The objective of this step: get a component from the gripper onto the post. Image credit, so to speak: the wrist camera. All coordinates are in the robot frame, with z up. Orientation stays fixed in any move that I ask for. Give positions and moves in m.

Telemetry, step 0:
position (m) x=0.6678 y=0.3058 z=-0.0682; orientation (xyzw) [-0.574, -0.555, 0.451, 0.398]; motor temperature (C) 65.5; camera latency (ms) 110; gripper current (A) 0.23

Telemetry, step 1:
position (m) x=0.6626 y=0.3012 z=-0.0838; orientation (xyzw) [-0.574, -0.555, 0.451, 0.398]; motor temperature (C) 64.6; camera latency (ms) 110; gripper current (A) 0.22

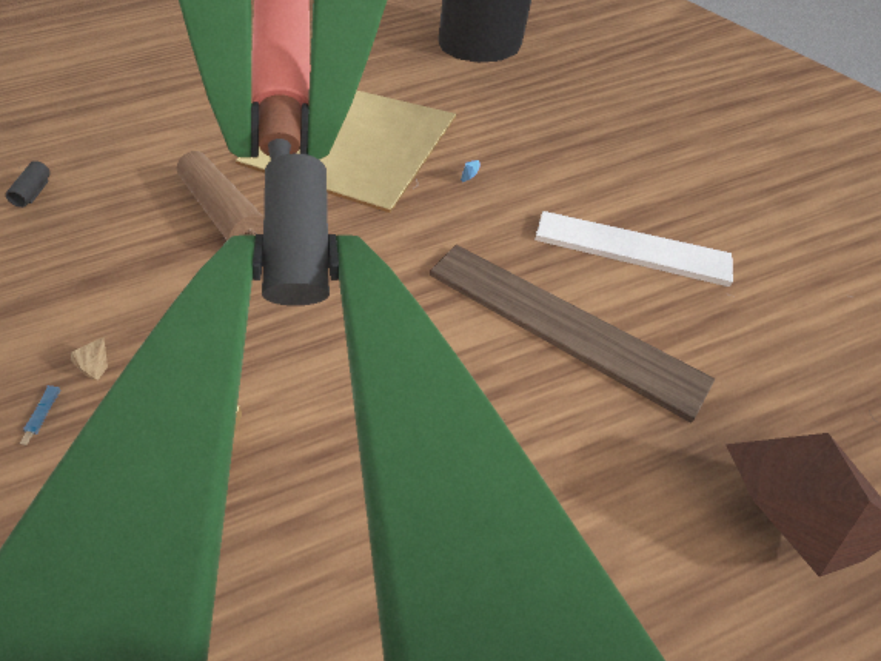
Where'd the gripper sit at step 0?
x=0.6678 y=0.3058 z=-0.0682
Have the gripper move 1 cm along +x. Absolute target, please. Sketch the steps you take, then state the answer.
Now at x=0.6626 y=0.3012 z=-0.0838
Move by x=0.0100 y=0.0000 z=0.0000
x: 0.6626 + 0.0100 = 0.6726
y: 0.3012 + 0.0000 = 0.3012
z: -0.0838 + 0.0000 = -0.0838
Answer: x=0.6726 y=0.3012 z=-0.0838
